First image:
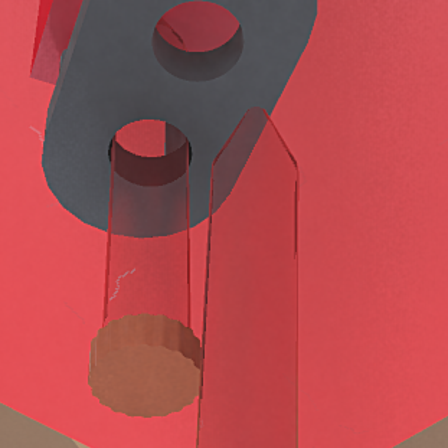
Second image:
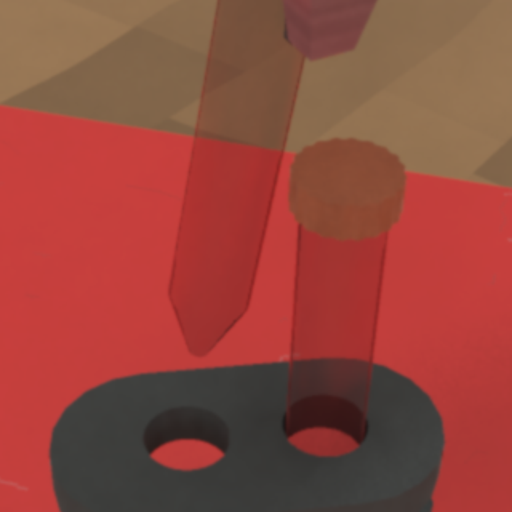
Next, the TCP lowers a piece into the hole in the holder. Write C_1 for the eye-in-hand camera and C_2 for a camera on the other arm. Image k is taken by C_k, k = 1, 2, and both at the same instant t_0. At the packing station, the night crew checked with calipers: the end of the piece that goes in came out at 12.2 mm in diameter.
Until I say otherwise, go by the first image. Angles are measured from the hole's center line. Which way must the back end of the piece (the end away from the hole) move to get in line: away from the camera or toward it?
Toward it

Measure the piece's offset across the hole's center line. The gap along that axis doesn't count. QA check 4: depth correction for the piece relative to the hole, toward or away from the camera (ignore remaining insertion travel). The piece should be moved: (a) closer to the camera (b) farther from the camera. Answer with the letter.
a

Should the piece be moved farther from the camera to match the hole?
No

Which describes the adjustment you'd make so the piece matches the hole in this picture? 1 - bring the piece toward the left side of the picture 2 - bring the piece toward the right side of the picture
1

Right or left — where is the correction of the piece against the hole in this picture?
Left

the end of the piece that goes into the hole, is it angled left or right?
right
